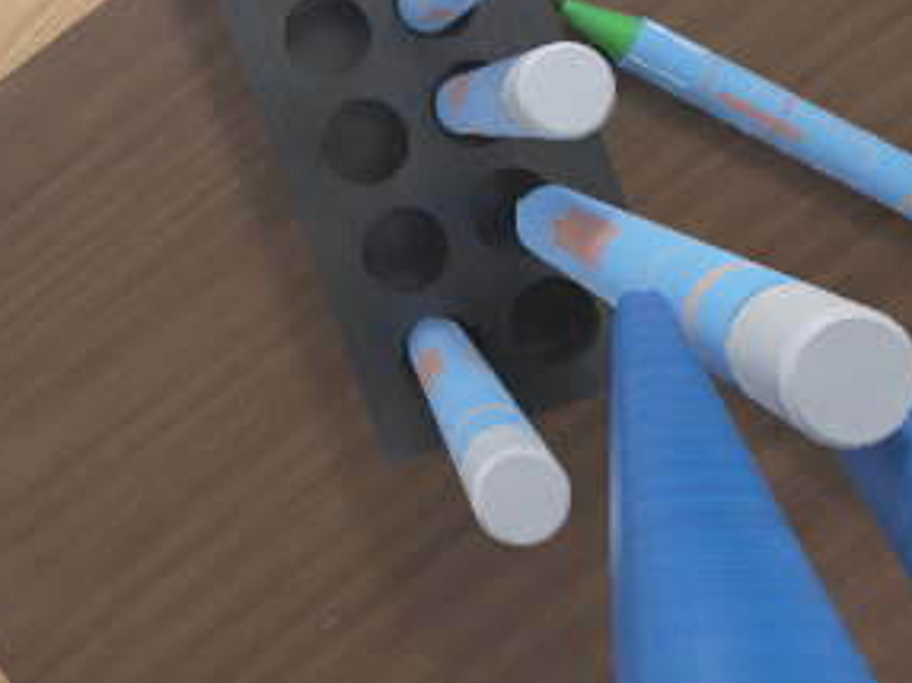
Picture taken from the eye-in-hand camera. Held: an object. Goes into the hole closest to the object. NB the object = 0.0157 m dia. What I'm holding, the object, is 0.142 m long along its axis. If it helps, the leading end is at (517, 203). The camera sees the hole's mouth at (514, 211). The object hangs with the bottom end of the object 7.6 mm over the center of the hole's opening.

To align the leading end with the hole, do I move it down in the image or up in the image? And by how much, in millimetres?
down, 2.7 mm

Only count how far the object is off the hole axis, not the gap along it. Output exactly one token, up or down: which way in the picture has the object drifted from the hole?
up

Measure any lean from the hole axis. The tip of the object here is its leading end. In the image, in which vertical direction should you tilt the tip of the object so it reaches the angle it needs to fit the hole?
Down

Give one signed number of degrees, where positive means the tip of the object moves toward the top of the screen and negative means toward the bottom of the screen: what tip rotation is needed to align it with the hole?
-3.4

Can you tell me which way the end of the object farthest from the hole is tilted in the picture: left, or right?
Right

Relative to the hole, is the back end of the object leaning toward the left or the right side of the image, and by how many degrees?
Toward the right side, 3.5 degrees

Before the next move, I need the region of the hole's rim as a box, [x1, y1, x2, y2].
[469, 167, 559, 256]

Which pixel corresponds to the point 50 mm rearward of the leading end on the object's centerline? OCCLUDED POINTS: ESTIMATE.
(583, 237)

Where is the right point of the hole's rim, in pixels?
(559, 211)

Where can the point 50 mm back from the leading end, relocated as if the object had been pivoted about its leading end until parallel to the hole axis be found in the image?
(567, 222)

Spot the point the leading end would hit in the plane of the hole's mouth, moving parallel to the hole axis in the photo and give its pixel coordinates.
(512, 201)

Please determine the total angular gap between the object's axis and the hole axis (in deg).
4.9°
